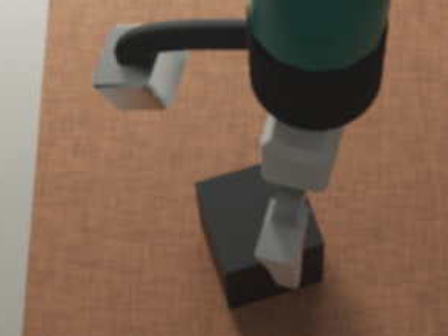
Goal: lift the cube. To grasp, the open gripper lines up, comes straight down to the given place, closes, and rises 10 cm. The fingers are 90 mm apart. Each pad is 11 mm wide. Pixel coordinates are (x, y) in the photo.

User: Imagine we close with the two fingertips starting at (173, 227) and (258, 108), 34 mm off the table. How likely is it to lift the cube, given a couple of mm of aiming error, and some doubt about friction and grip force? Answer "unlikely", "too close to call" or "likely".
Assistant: unlikely
